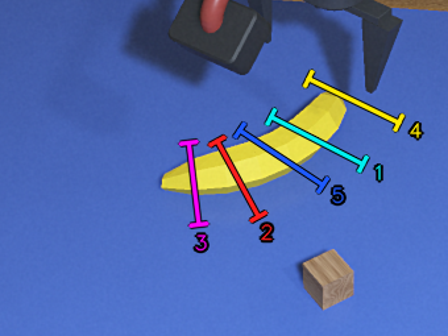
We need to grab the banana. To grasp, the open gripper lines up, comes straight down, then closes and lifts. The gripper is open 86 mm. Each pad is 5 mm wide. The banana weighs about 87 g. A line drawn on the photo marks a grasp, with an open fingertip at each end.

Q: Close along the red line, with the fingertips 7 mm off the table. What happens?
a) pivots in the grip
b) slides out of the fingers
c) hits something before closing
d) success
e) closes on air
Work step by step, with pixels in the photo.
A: Open fingertips: (217, 141) and (258, 216)
Way in: clear.
The fingers overlap it by 21 mm from their tips.
Width at the pads: 31 mm
Once gripped, the pads press on it head-on.
Weight: about 87 g
Center of mass: (273, 147), 35 mm horizontally from the middle of where it's gripped
The pads can hold that.
Answer: d
